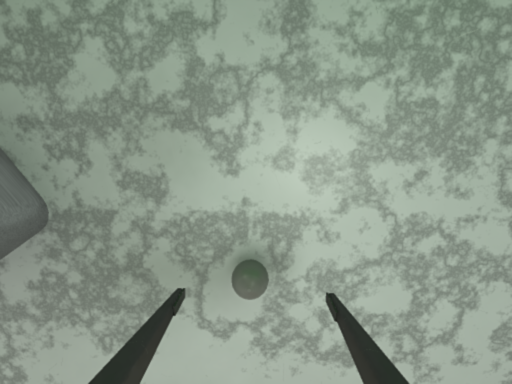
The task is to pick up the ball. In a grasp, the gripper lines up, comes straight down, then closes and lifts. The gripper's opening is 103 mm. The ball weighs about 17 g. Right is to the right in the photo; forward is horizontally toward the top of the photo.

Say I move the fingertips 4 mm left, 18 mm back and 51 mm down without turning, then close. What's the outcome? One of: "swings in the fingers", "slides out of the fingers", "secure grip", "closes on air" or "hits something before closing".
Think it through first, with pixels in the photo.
Open fingertips: (200, 275) and (304, 278)
Their height above the table: 22 mm
Way in: clear.
The fingers overlap it by 15 mm from their tips.
Width at the pads: 35 mm
Once gripped, the pads press on it about 15° from head-on.
Weight: about 17 g
Center of mass: (250, 278), 4 mm horizontally from the middle of where it's gripped
The pads can hold that.
Answer: secure grip

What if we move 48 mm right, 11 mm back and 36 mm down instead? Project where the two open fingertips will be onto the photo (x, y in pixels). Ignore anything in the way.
(252, 277) and (365, 281)

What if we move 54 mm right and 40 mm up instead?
(259, 339) and (448, 346)
